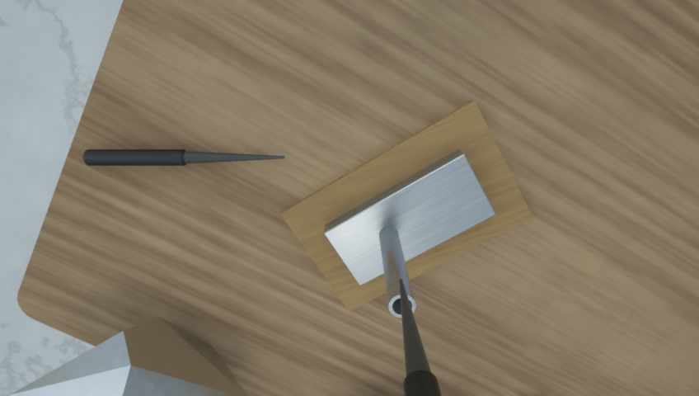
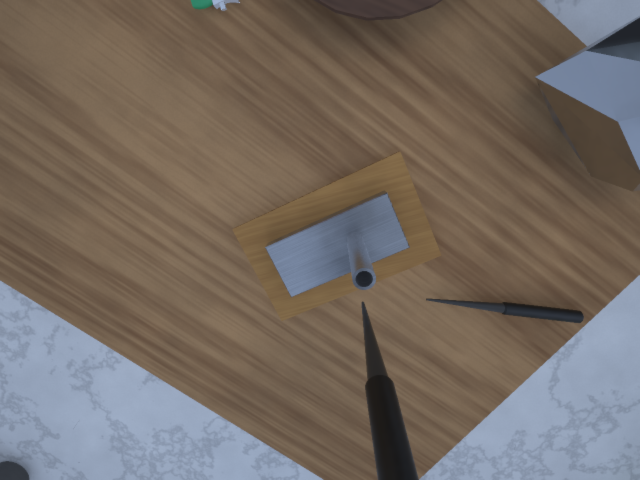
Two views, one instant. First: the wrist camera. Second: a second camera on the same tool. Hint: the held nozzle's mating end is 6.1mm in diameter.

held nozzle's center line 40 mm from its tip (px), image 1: (416, 360)
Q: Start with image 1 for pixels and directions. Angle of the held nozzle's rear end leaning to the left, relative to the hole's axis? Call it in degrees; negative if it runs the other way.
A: 0
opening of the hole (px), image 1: (402, 306)
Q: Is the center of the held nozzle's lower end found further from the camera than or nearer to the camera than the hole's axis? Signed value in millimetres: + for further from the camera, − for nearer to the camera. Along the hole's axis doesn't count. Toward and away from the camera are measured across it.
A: -10.1
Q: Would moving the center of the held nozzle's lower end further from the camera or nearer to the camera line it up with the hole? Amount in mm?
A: further, 10.1 mm
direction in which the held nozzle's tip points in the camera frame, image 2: [0.03, -0.29, 0.96]
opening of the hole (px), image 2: (364, 279)
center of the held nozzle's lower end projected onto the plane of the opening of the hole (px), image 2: (362, 302)
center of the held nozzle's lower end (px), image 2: (362, 302)
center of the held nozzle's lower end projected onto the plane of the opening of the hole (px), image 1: (400, 280)
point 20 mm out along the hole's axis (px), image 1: (409, 344)
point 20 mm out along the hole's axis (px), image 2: (369, 300)
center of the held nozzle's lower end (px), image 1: (400, 280)
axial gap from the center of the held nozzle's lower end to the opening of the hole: 0.2 mm
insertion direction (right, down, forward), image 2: [0.04, -0.26, 0.97]
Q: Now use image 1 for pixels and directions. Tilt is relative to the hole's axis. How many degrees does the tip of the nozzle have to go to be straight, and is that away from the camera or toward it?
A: 2°, toward the camera
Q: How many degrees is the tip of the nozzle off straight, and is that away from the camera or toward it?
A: 2°, away from the camera
